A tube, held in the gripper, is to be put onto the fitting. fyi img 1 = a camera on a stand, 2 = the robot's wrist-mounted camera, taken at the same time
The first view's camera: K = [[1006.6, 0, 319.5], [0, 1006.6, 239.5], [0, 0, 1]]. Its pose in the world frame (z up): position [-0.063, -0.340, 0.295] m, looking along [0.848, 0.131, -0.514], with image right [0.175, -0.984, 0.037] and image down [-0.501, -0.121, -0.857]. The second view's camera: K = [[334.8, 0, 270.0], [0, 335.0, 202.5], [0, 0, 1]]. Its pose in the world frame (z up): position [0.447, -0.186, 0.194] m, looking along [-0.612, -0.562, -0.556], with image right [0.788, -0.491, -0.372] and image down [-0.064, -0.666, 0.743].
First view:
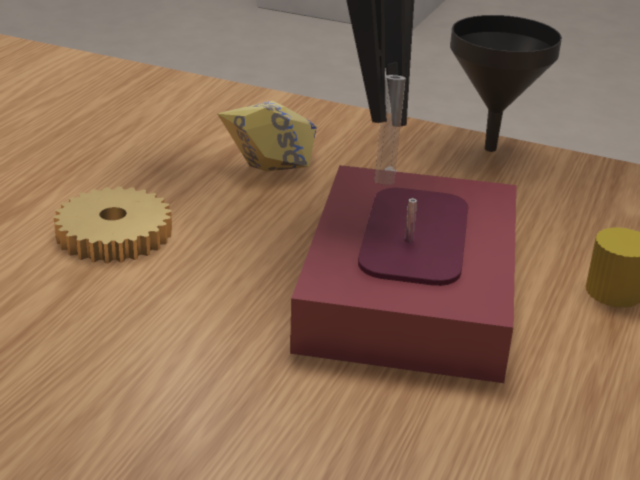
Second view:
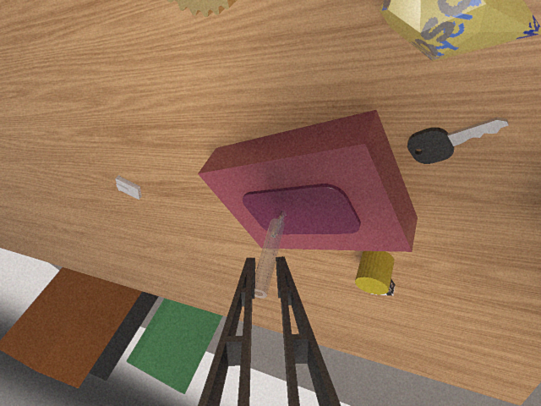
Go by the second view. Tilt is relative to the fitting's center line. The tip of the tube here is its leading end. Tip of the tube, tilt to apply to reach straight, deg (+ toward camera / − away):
7°
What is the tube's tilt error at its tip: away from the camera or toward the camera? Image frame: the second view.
The tip is off by 7° away from the camera.
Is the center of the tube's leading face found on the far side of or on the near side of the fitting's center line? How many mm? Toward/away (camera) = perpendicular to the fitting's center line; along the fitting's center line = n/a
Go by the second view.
Near side, 18.5 mm
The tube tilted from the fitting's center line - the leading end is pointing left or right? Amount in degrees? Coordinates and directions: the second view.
Left, 8 degrees
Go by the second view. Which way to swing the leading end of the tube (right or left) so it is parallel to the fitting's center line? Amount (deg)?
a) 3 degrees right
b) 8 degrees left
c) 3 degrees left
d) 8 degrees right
d
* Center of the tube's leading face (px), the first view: x=384, y=182
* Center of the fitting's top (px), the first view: x=412, y=200
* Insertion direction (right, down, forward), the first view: [-0.04, 0.86, 0.51]
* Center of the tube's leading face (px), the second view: x=277, y=222
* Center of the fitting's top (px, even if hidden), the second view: x=273, y=236
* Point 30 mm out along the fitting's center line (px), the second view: x=254, y=276
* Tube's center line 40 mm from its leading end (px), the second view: x=261, y=282
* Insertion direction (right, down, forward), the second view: [0.37, -0.74, 0.56]
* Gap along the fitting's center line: 0.8 mm
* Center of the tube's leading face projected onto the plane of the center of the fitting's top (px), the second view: x=278, y=221
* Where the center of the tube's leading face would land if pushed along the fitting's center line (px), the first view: x=384, y=183
